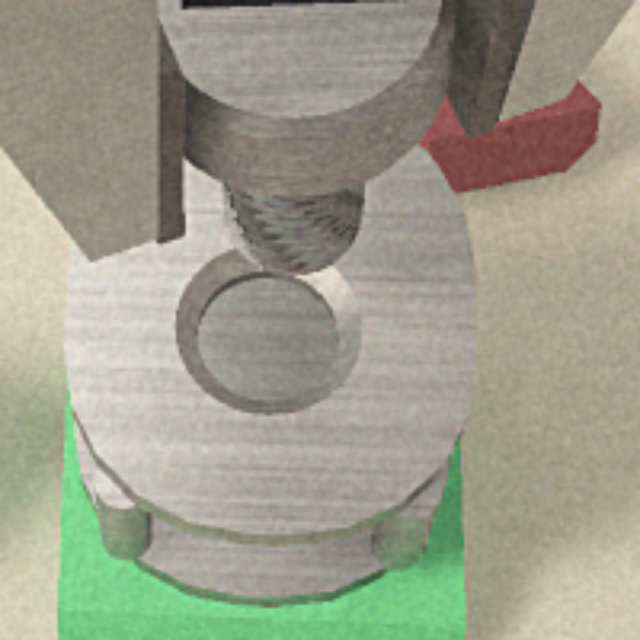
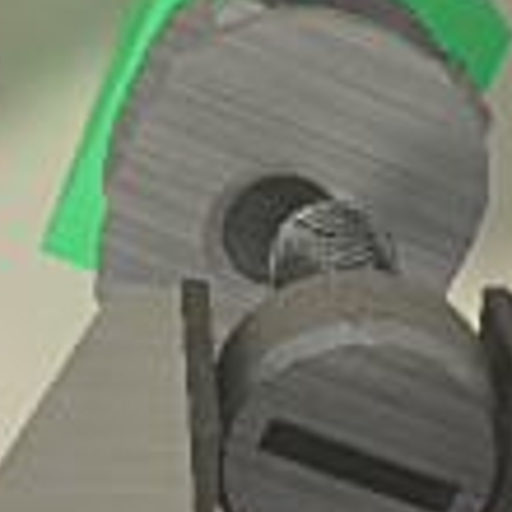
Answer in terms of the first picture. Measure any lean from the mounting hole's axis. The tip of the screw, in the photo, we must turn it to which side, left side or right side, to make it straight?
left
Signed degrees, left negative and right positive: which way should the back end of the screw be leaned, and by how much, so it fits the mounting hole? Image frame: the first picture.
+2.3°
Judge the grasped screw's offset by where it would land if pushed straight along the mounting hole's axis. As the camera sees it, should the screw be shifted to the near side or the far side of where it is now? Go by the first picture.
the near side
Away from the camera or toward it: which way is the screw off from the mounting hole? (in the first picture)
away
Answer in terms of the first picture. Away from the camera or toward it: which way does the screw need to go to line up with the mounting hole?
toward
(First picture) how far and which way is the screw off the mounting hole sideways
1.2 mm right
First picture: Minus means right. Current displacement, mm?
-1.2 mm
